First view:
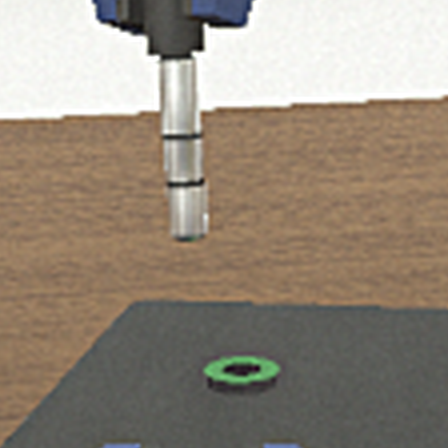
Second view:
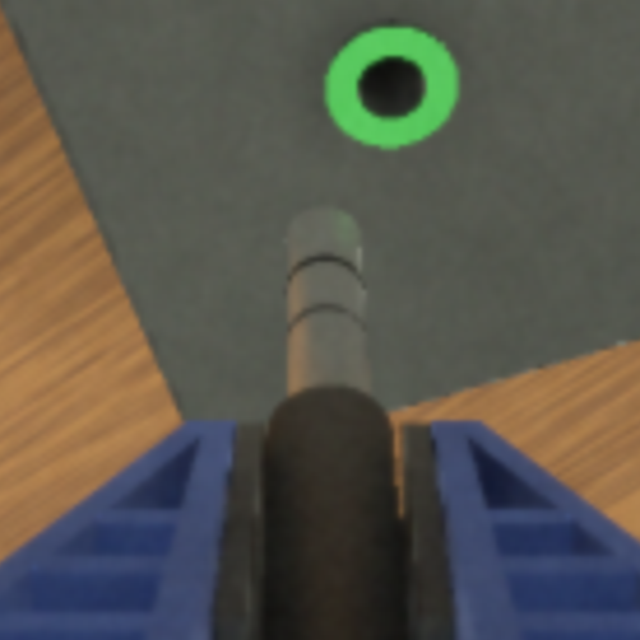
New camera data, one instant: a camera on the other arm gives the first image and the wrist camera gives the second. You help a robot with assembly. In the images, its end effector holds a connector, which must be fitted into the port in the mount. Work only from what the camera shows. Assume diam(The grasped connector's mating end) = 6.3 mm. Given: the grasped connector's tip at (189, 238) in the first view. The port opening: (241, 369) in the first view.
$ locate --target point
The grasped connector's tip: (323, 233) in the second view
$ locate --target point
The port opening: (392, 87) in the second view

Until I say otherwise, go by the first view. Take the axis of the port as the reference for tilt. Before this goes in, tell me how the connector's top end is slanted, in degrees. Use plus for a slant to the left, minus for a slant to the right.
+1.9°
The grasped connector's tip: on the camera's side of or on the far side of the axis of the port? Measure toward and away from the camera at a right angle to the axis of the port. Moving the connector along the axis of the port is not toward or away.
far side
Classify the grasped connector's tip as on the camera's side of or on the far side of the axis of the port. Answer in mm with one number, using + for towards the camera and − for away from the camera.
-2.1
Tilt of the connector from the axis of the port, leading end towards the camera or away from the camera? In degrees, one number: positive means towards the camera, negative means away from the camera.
2.6
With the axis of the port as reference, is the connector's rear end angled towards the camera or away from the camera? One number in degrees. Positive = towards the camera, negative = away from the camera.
-2.6
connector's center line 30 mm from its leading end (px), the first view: (176, 53)
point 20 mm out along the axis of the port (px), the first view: (238, 255)
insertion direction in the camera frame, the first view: [0.03, 0.93, 0.35]
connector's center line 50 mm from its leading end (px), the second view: (335, 617)
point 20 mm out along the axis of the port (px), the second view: (413, 193)
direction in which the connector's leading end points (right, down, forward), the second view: [-0.02, -0.55, 0.84]
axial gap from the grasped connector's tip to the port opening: 22.7 mm
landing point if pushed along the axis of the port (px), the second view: (307, 109)
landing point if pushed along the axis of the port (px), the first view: (194, 366)
